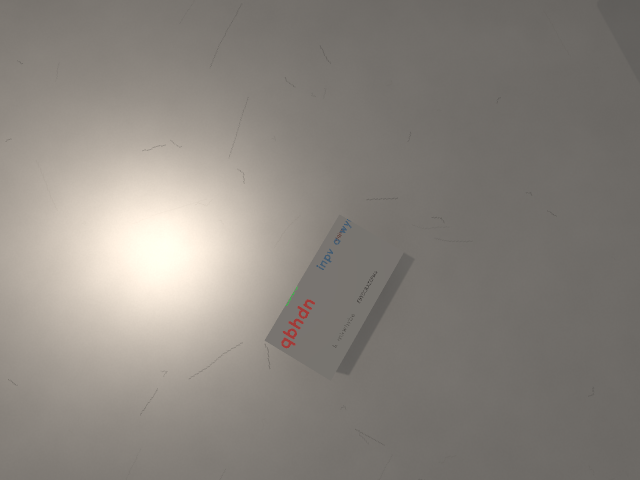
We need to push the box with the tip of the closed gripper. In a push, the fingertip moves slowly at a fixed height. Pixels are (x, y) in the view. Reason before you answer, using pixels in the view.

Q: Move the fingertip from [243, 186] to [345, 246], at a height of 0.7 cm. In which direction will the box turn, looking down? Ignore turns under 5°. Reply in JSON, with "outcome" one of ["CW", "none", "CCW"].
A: Center of mass: [334, 295]
Looking along the push, its line passes 2.2 cm left of the center of mass.
Pushing on the left turns it clockwise.
Answer: {"outcome": "CW"}
